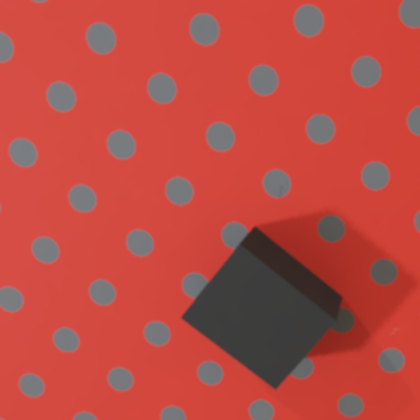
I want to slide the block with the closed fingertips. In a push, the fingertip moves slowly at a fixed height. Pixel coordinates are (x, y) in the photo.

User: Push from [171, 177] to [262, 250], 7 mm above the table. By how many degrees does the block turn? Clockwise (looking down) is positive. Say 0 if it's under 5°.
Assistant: 23

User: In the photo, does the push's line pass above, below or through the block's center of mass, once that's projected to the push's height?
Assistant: Above it

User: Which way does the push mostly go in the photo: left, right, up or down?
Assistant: right
